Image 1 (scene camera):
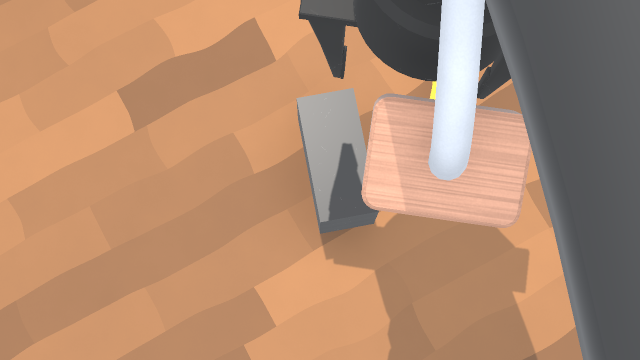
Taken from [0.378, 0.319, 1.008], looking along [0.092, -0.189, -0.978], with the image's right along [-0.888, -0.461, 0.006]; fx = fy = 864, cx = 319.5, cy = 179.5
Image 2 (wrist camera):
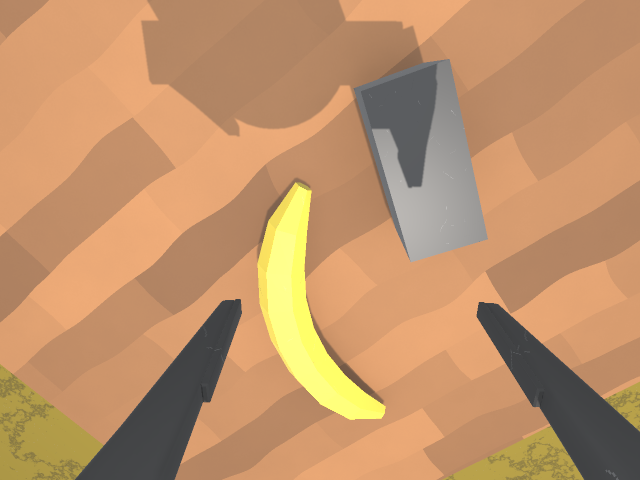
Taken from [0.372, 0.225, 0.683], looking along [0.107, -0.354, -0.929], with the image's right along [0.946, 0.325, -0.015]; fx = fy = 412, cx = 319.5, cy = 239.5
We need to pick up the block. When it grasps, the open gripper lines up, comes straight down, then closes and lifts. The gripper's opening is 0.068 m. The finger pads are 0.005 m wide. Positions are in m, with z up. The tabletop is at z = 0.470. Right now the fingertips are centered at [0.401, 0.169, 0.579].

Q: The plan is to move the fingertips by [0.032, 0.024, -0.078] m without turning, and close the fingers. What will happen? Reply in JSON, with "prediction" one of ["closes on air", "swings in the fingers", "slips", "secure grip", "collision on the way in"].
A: {"prediction": "secure grip"}

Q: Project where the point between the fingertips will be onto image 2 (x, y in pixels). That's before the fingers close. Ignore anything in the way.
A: [431, 195]

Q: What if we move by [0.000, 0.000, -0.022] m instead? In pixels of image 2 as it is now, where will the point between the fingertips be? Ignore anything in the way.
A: [354, 274]

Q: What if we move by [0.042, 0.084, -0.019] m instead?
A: [610, 62]

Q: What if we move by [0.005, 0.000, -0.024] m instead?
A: [367, 274]

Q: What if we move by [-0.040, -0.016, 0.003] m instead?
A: [210, 316]
